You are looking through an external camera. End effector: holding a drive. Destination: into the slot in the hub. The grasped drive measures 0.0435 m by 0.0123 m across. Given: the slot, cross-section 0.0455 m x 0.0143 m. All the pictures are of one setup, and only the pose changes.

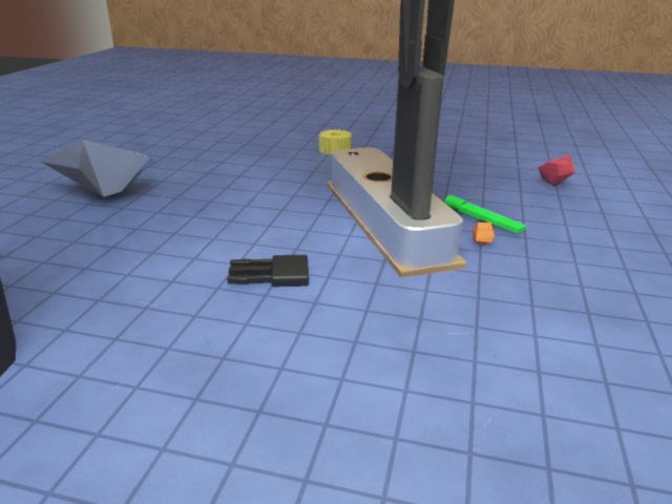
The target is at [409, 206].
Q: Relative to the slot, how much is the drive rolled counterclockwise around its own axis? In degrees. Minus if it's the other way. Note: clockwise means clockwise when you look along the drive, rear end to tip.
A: 0

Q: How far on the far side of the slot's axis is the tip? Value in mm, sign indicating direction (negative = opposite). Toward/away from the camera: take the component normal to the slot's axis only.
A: 0.0

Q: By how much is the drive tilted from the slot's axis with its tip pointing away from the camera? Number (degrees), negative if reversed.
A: 0

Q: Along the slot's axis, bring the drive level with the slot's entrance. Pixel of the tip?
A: [409, 206]

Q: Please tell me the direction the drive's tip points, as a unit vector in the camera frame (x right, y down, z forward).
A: [-0.01, 0.88, 0.48]

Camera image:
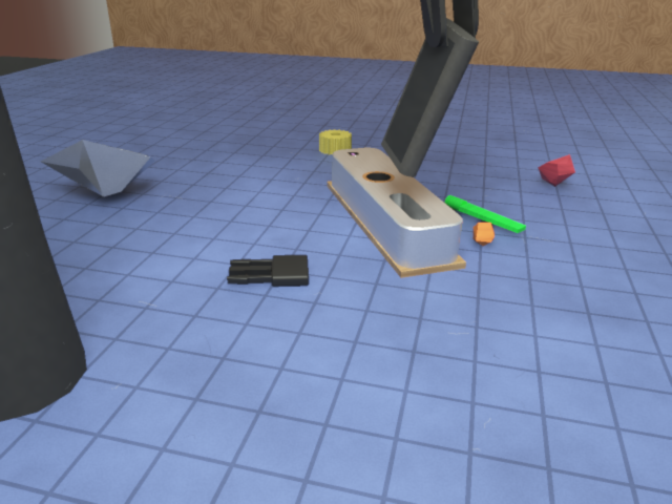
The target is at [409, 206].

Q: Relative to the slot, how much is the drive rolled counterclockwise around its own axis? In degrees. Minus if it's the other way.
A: 0

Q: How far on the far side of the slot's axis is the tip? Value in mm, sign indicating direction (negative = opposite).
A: 8.4

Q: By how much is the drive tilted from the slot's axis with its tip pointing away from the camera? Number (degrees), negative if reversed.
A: 4

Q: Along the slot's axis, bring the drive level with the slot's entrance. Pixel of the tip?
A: [394, 200]

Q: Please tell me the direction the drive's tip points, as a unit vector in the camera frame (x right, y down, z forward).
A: [-0.32, 0.77, 0.55]

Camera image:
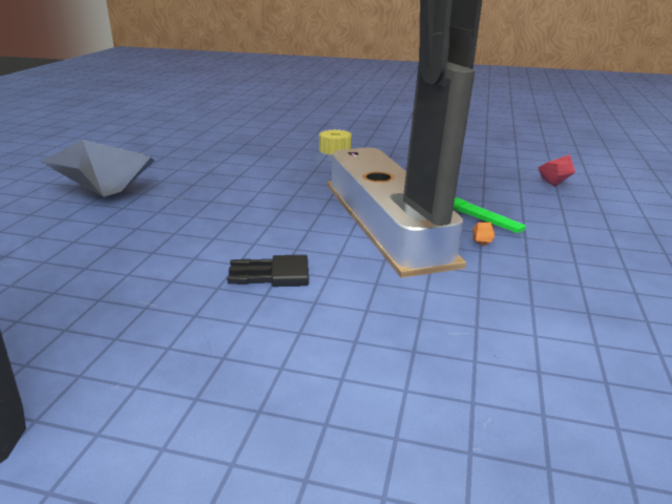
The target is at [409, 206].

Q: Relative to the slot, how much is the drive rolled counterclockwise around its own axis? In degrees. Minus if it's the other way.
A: 6

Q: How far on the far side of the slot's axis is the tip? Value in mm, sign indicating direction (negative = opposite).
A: -25.3

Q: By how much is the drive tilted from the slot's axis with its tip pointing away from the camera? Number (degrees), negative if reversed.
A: -1

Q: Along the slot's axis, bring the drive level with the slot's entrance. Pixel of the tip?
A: [424, 223]

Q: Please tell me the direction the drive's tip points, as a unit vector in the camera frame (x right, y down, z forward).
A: [-0.04, 0.88, 0.47]

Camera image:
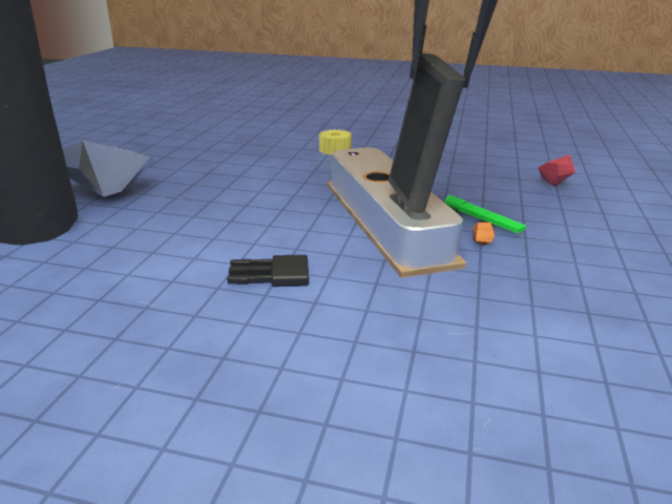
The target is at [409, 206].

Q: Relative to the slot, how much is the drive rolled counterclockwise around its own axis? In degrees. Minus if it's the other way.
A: 1

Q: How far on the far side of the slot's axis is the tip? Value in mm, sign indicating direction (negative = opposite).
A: 5.3

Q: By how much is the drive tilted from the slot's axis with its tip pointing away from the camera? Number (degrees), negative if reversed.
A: 6

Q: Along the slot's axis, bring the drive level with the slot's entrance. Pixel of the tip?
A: [405, 202]

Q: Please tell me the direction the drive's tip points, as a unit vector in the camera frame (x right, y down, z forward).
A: [-0.16, 0.80, 0.58]

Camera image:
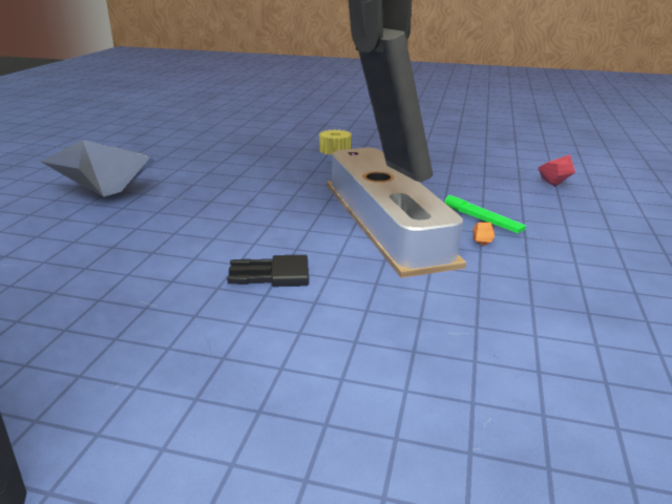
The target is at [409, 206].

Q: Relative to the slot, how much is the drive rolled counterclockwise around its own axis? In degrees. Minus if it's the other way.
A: 9

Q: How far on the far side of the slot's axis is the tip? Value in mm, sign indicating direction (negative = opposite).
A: -1.3

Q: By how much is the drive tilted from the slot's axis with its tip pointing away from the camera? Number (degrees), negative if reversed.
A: 8

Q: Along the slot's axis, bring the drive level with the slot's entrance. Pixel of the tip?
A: [405, 206]

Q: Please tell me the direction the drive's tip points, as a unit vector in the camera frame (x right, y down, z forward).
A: [0.27, 0.80, 0.54]

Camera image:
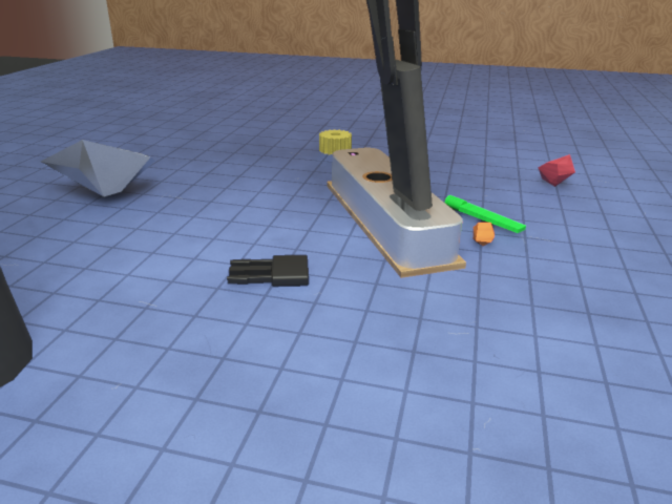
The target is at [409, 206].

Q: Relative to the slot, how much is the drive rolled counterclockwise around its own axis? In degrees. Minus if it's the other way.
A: 0

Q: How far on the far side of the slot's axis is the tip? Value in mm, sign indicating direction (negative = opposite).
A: 3.2

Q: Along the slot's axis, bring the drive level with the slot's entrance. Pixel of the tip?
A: [411, 204]

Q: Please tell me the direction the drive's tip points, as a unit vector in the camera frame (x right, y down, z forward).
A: [0.16, 0.87, 0.46]

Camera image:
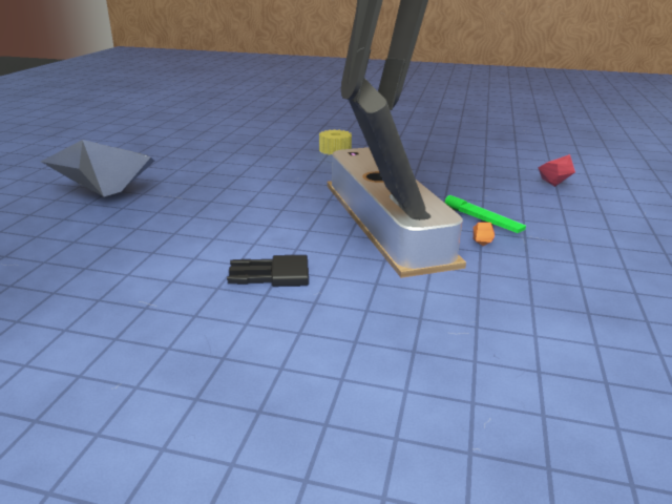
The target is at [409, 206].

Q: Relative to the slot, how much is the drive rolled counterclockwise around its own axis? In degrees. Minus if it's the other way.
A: 2

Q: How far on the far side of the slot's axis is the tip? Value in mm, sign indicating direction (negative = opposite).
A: -0.7

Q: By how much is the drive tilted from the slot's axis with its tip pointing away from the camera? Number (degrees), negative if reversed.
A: 26

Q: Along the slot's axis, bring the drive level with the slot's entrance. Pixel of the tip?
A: [404, 206]

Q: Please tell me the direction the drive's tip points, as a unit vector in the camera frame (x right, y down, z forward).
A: [0.37, 0.59, 0.72]

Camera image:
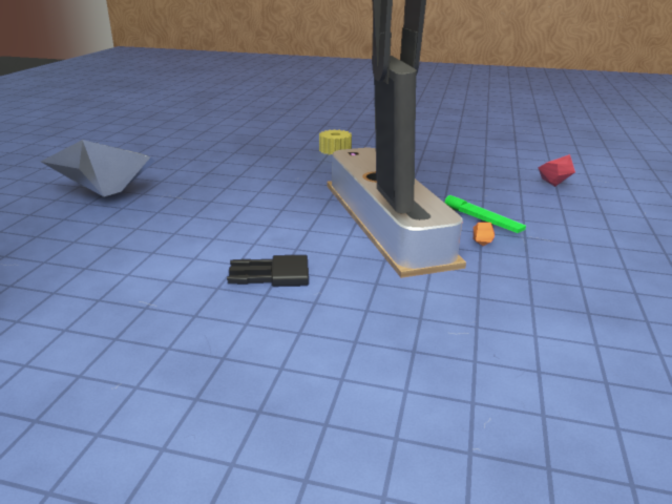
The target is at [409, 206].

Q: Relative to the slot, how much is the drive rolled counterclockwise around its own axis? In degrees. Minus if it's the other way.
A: -1

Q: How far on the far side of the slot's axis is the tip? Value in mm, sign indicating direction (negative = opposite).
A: -2.0

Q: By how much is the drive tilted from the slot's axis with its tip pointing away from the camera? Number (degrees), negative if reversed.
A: 5

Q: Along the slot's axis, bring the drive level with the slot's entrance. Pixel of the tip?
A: [394, 206]

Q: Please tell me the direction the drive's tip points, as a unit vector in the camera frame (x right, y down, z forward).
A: [0.07, 0.84, 0.54]
